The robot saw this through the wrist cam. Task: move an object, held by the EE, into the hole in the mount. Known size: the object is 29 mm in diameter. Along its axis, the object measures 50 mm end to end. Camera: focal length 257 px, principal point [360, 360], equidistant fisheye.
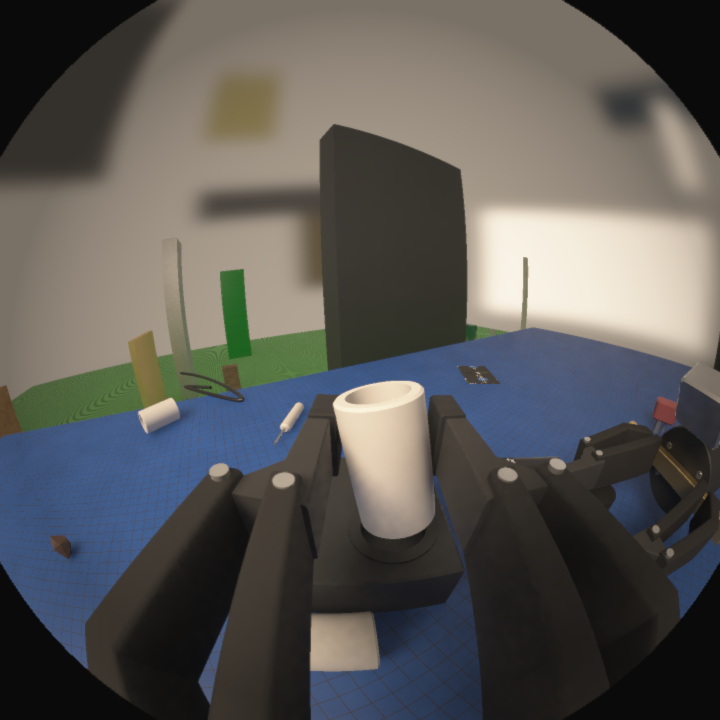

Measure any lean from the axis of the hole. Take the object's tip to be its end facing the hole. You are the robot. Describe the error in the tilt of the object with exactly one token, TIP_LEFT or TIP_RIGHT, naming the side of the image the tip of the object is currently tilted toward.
TIP_RIGHT
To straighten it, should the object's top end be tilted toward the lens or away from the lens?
Toward the lens, 7 degrees.
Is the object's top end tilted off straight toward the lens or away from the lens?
Away from the lens, 7 degrees.
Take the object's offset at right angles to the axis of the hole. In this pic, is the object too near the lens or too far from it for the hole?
Too near
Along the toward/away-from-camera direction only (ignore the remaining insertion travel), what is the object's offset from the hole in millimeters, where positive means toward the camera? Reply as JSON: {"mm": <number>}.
{"mm": 5.0}
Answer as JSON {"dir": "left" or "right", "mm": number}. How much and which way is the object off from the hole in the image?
{"dir": "right", "mm": 1.3}
